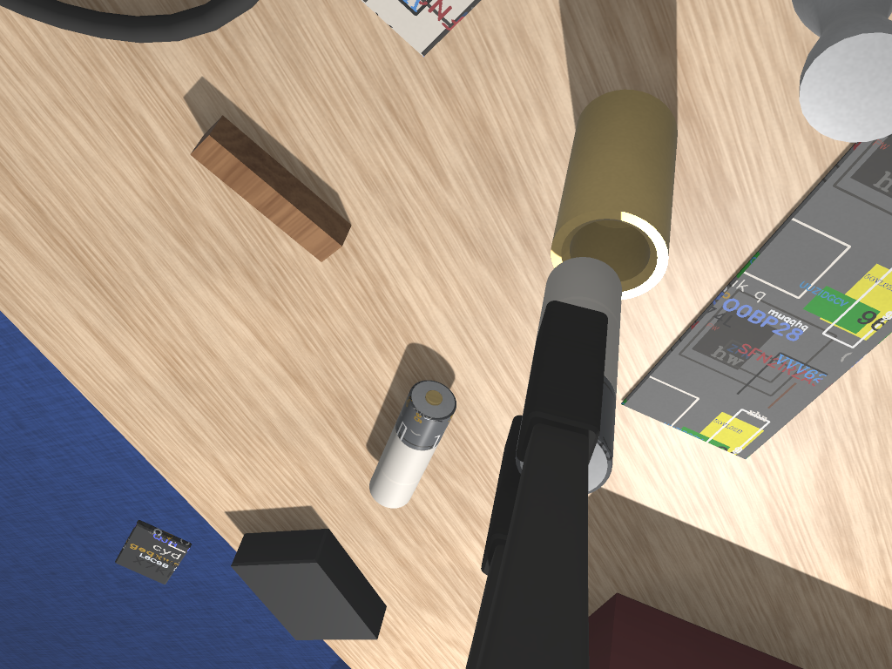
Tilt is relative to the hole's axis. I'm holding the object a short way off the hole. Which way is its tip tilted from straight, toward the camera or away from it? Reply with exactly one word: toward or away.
away
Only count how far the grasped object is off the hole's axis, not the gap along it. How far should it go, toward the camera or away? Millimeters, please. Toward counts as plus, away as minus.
+4.2 mm
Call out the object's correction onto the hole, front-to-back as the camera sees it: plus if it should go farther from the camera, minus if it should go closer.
-4.2 mm
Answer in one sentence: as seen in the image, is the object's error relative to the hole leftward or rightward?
Its error is leftward.
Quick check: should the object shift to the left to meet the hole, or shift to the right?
It should shift to the right.
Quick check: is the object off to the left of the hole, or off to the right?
It's off to the left.
